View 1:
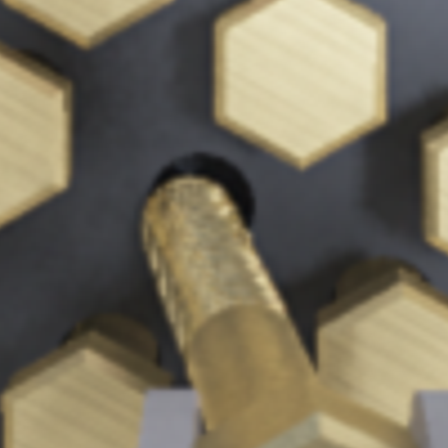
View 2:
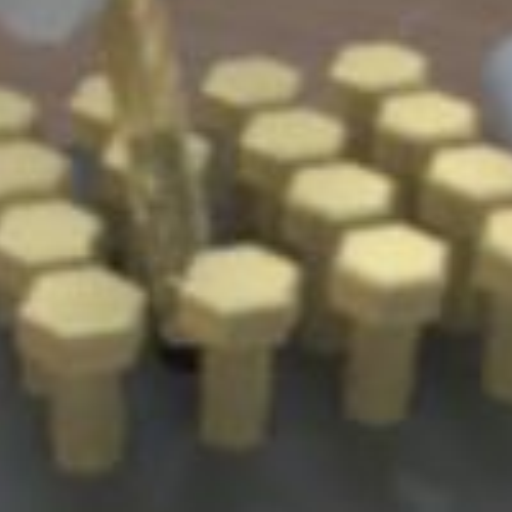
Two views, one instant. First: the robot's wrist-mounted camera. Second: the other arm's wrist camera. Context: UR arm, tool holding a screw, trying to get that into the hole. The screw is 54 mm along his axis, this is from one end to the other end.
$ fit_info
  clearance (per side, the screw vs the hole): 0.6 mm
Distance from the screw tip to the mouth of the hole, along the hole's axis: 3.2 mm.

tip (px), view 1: (187, 221)
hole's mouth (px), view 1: (200, 206)
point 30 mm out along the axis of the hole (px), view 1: (186, 295)
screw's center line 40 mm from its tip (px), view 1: (273, 429)
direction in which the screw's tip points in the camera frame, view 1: [-0.17, -0.22, 0.96]
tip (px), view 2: (194, 327)
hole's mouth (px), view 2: (192, 354)
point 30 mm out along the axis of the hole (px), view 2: (199, 127)
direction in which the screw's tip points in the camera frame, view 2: [0.19, 0.70, 0.69]
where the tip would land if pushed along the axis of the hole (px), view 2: (194, 349)
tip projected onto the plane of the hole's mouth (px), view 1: (189, 213)
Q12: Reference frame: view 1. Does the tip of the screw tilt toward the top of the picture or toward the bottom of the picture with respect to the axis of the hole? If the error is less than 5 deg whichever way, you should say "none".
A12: up
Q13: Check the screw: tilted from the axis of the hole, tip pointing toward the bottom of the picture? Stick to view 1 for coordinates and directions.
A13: no
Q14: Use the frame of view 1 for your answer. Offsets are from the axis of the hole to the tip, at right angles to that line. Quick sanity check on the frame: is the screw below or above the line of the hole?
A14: Below
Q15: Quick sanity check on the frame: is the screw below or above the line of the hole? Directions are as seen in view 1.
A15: Below
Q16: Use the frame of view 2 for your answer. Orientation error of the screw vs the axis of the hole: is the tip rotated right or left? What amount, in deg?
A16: right, 12 deg
